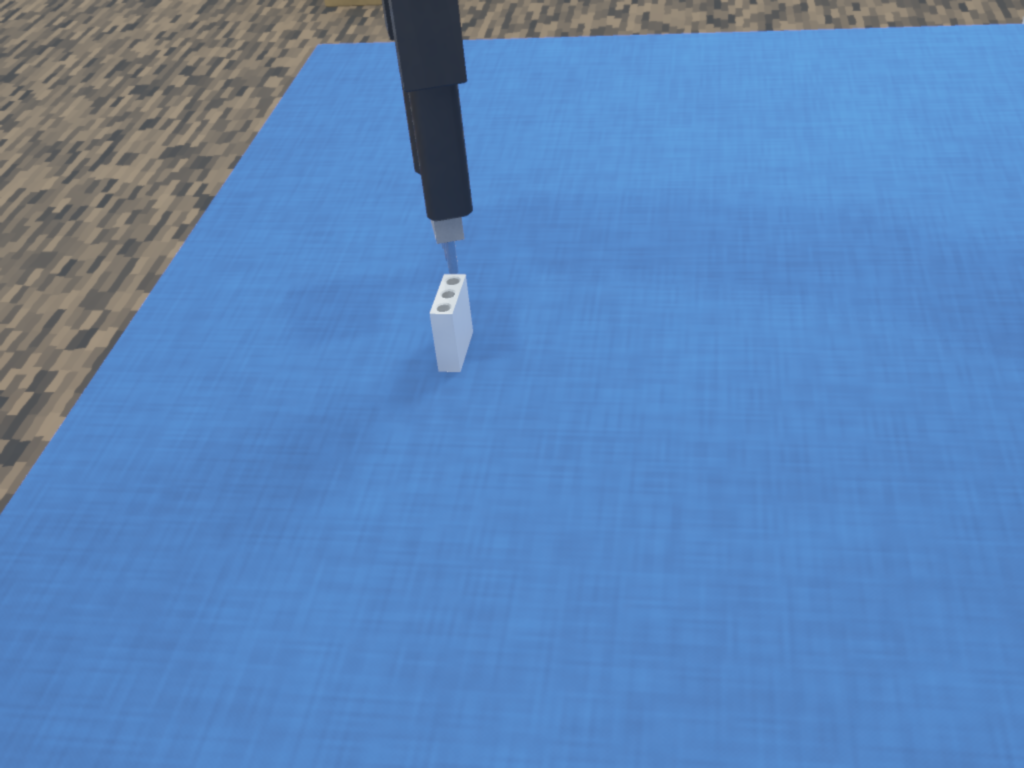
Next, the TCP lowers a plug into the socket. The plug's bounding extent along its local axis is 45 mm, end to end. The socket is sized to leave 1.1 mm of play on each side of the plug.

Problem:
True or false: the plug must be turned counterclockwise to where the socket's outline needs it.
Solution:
False
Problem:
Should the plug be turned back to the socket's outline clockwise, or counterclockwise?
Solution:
clockwise
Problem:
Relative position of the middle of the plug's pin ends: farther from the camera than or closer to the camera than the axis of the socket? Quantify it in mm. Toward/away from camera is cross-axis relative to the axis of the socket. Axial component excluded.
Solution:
Closer, 0.9 mm
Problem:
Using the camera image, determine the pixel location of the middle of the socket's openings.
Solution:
[448, 293]
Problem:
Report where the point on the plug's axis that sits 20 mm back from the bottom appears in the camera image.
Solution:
[445, 223]
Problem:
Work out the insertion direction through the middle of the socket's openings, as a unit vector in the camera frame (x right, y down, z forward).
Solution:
[0.09, 0.79, 0.61]
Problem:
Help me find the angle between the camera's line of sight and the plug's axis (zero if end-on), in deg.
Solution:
59.0 degrees
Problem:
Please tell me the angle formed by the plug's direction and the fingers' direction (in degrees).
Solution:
0.1 degrees
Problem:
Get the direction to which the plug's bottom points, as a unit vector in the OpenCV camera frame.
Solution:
[0.09, 0.79, 0.61]
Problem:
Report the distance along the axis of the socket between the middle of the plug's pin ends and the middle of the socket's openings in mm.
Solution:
20.1 mm
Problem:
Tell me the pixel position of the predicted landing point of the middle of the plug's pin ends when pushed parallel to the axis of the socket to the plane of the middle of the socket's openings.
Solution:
[454, 293]
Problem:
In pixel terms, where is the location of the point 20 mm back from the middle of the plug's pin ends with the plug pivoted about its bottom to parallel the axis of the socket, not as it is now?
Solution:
[445, 223]
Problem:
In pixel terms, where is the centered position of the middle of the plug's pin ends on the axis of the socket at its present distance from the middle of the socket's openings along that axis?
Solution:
[443, 259]
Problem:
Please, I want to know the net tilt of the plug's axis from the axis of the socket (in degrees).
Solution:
0.1 degrees
